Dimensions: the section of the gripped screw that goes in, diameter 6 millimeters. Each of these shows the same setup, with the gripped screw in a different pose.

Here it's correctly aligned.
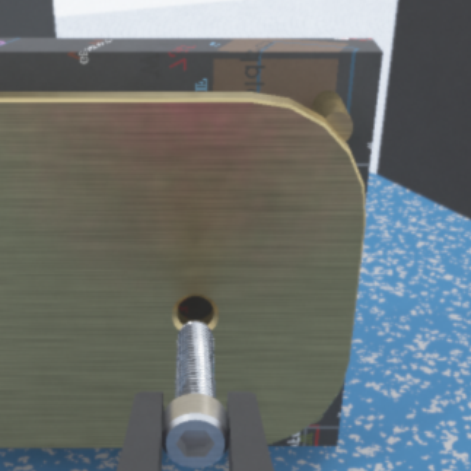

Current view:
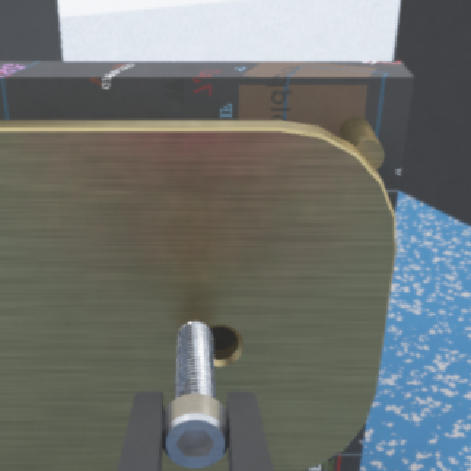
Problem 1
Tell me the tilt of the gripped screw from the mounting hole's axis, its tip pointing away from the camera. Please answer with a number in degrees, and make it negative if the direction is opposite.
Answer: 0.0

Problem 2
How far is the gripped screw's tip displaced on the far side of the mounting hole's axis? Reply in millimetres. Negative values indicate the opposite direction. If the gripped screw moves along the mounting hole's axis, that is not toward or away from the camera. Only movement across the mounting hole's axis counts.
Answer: -2.5
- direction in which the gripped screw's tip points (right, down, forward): [0.00, -0.58, 0.81]

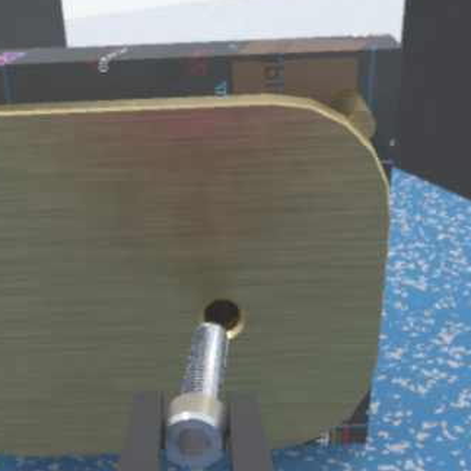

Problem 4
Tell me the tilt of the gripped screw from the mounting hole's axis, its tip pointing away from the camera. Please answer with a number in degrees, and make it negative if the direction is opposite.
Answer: 1.2

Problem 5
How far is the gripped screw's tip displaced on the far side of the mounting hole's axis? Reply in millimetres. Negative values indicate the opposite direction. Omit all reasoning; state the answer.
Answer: -0.4
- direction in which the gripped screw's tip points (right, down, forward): [0.10, -0.57, 0.82]

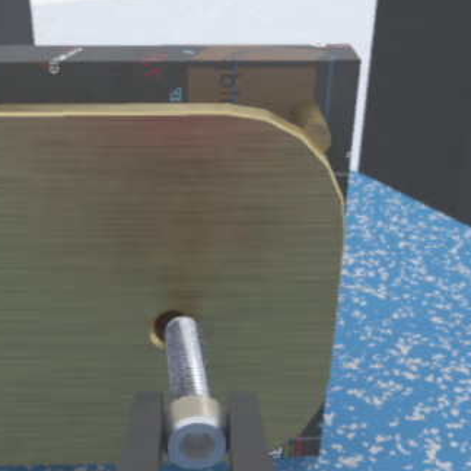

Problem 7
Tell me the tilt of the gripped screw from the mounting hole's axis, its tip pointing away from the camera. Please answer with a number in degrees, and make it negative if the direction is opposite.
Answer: -1.9

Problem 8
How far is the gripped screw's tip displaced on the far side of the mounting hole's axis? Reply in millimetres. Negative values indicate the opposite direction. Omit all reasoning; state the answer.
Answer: -1.5
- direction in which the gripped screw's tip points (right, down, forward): [-0.08, -0.62, 0.78]

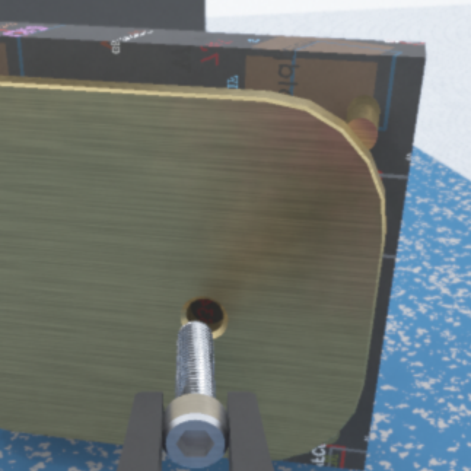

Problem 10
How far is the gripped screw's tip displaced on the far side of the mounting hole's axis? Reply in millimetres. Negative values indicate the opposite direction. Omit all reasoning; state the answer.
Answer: 1.9
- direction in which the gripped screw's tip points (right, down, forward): [0.00, -0.58, 0.81]

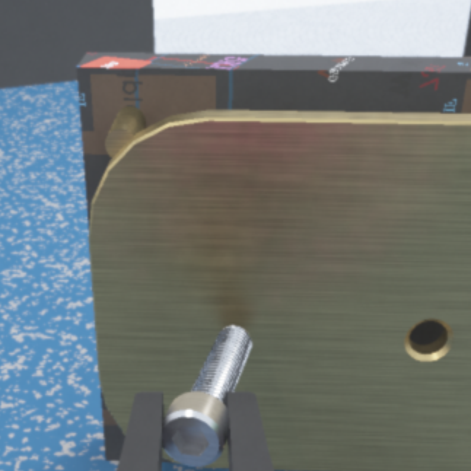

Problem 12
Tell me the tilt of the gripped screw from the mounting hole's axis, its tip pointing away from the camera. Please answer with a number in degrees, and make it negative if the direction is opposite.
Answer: 3.5

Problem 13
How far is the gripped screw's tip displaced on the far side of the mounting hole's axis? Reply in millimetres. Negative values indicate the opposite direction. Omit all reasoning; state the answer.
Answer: -8.2
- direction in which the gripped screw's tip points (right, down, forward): [0.24, -0.54, 0.80]

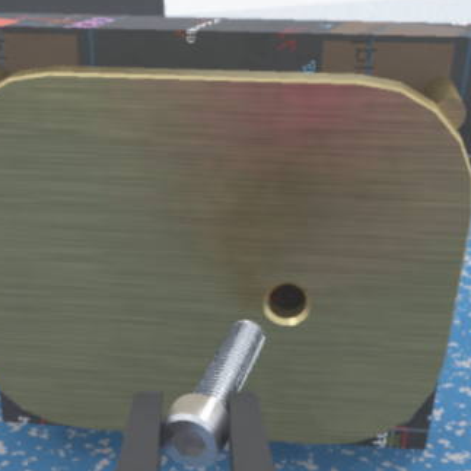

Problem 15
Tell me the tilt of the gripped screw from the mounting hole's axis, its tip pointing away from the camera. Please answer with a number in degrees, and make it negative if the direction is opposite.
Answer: -2.8

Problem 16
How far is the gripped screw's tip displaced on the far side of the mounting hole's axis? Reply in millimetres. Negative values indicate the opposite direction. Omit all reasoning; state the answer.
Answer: 2.8
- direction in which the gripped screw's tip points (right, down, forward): [0.31, -0.58, 0.75]

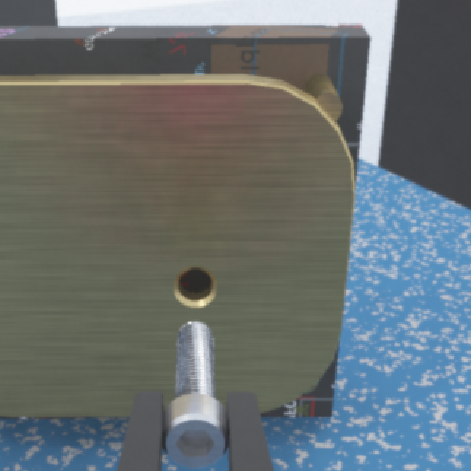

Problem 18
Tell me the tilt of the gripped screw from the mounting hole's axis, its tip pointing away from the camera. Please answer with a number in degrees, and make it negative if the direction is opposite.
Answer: 0.0

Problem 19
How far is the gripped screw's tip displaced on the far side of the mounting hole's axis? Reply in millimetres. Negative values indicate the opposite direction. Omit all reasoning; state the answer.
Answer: -0.1
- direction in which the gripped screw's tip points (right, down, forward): [0.00, -0.58, 0.81]
